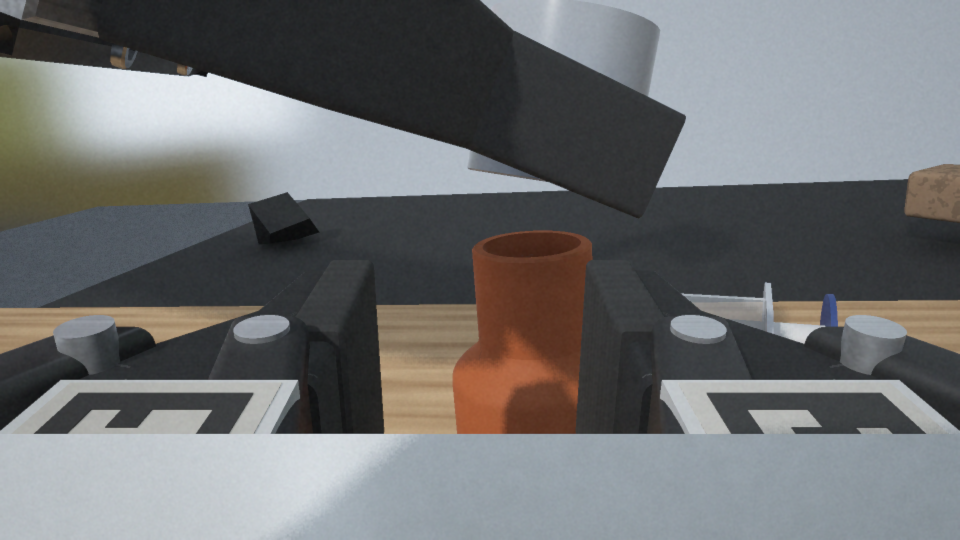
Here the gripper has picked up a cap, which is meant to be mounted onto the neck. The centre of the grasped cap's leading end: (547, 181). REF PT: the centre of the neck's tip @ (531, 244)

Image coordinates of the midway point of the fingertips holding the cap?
(593, 151)
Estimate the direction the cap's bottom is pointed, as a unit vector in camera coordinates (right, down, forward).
[-0.15, 0.98, 0.16]
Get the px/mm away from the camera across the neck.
1.2
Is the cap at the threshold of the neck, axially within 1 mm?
no
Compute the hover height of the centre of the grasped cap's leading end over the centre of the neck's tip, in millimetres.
15
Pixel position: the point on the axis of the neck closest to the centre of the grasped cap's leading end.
(527, 171)
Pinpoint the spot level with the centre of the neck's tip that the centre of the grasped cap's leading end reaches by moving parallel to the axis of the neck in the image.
(550, 261)
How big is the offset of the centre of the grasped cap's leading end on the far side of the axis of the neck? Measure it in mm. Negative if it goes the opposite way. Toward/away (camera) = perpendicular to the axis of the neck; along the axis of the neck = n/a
-13
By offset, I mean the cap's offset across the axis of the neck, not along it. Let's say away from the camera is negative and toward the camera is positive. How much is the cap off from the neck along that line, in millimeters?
+13 mm
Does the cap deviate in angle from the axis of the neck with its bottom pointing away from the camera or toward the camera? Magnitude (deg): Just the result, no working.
8.4° toward
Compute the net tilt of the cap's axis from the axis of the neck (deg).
14.6
